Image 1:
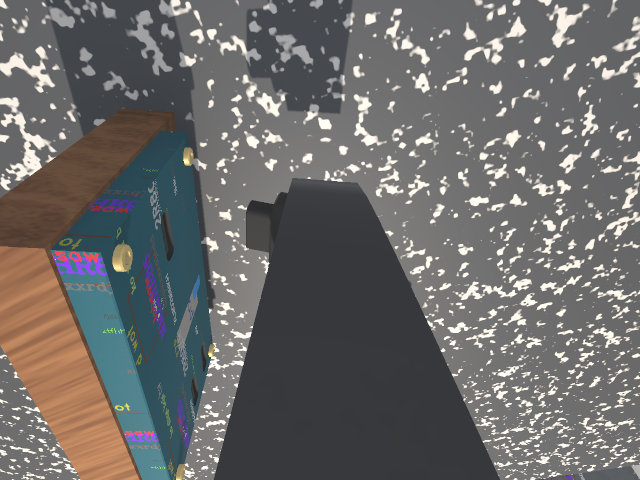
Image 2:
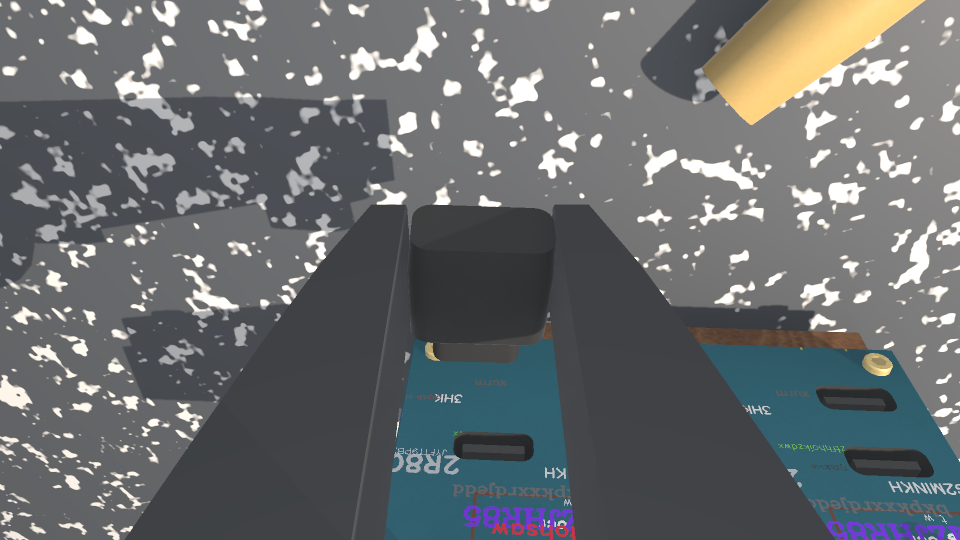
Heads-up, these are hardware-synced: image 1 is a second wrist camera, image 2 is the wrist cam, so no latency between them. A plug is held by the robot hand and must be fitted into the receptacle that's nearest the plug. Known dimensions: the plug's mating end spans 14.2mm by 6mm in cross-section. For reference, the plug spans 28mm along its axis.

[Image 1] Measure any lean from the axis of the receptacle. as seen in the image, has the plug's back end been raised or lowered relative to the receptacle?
it's been lowered.

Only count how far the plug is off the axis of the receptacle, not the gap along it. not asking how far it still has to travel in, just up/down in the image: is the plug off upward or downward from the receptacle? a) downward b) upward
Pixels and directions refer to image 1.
b

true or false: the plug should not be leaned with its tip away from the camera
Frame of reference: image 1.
true

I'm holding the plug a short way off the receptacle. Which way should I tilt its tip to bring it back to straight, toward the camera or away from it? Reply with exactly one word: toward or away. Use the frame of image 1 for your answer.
toward
